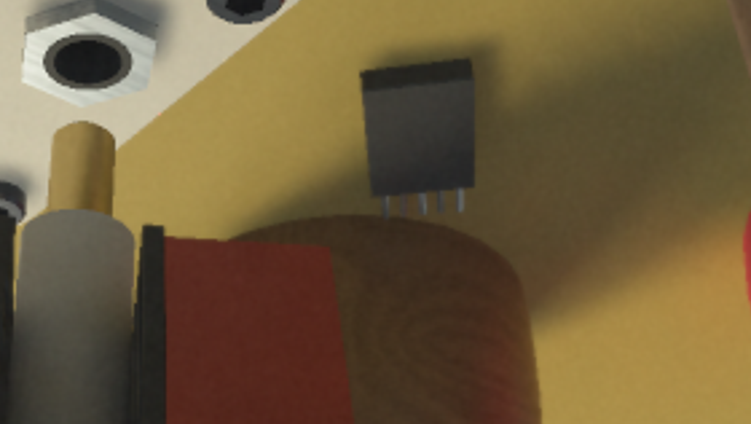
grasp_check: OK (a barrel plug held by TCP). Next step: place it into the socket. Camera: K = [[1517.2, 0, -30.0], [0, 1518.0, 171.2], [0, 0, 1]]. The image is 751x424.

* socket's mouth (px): (87, 62)
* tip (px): (84, 134)
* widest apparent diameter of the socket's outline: 69 px
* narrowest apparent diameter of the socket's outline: 44 px
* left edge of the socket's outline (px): (53, 61)
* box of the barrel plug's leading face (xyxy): [62, 120, 106, 147]
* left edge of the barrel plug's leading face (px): (62, 133)
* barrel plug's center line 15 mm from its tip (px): (75, 282)
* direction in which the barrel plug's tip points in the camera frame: [0.09, -0.81, 0.58]
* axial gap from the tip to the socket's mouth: 8.2 mm
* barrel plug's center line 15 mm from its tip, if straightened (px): (82, 283)
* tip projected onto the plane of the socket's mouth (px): (85, 61)

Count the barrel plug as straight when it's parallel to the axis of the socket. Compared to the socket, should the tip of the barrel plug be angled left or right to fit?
Left.

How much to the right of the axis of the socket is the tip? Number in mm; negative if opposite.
-0.2
